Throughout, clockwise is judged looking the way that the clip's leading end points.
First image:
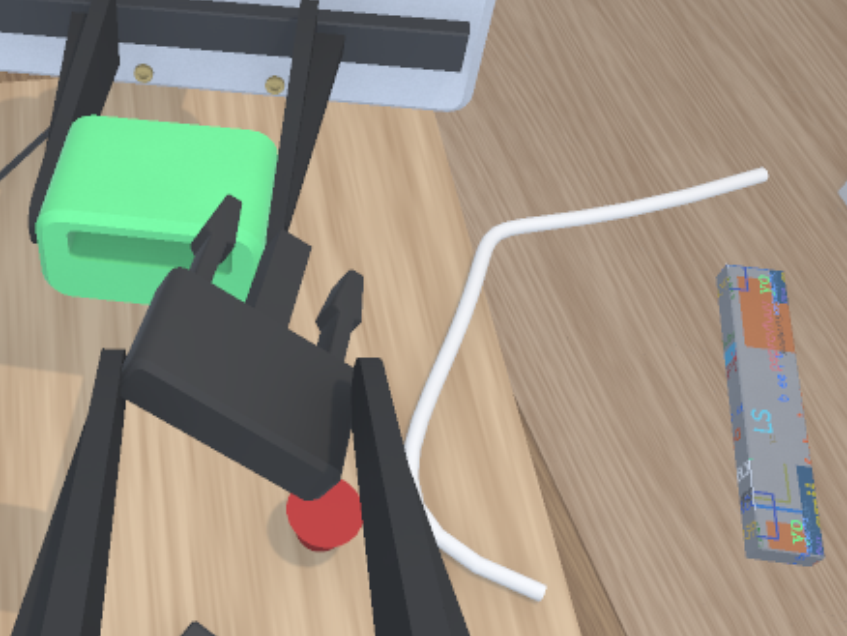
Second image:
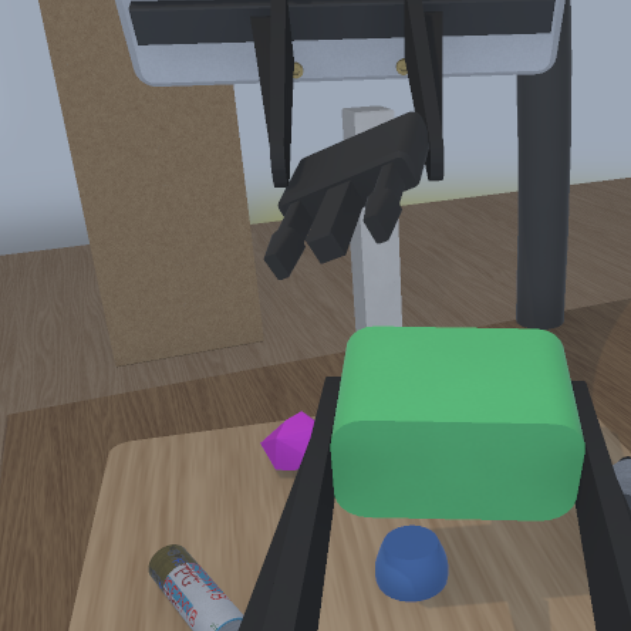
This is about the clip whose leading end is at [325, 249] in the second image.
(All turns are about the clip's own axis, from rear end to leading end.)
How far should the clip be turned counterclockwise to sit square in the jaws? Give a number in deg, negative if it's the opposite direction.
27
